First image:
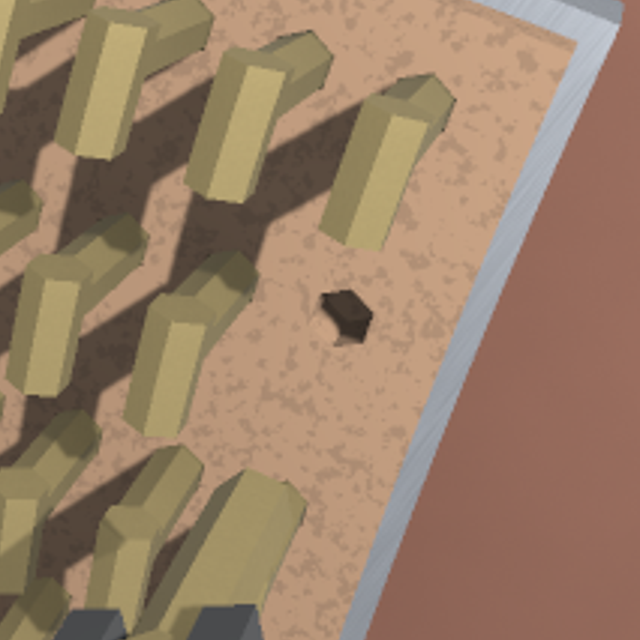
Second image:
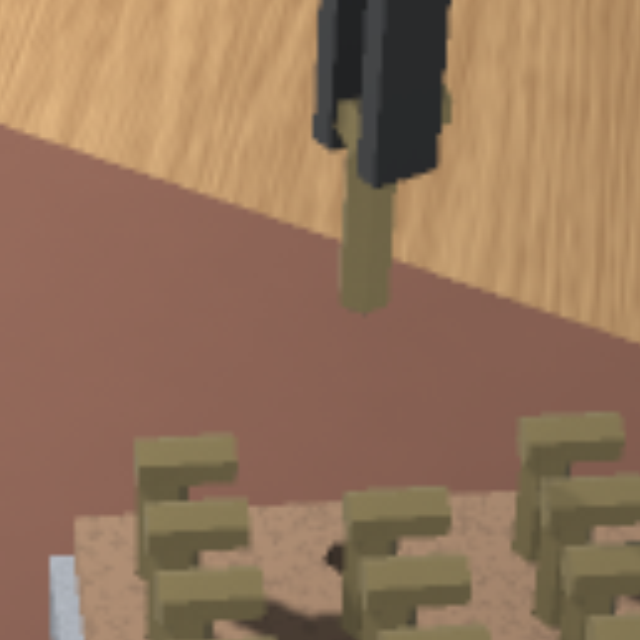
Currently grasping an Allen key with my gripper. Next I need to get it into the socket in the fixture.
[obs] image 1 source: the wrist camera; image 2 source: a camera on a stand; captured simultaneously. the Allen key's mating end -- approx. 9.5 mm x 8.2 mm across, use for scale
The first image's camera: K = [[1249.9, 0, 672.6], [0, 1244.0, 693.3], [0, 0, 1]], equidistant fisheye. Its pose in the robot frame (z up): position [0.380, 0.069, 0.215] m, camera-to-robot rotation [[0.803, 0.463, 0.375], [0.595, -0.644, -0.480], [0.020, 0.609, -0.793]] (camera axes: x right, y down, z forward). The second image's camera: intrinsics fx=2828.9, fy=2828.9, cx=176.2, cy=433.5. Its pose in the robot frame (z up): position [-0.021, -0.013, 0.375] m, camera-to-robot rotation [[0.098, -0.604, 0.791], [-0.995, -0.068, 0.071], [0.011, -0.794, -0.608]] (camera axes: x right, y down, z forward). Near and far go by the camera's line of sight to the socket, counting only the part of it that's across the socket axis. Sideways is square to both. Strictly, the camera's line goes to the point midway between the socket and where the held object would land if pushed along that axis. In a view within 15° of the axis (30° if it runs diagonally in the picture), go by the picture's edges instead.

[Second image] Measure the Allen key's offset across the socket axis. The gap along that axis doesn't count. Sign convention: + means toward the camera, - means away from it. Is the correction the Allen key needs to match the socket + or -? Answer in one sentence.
The correction is +.
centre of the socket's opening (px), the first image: (341, 318)
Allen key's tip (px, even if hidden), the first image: (255, 502)
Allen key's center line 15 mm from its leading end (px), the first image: (218, 574)
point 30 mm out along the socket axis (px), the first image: (292, 400)
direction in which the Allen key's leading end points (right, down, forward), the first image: [-0.02, -0.61, 0.79]
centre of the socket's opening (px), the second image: (350, 558)
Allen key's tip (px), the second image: (363, 300)
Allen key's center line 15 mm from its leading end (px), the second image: (367, 227)
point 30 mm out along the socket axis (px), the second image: (358, 428)
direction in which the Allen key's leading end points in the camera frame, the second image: [-0.01, 0.79, 0.61]
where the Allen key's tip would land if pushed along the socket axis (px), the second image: (347, 550)
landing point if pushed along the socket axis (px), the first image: (355, 322)
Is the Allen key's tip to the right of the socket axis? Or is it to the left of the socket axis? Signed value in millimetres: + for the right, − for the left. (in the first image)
+2.2
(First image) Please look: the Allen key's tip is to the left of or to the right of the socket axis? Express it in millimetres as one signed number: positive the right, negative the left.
+2.2
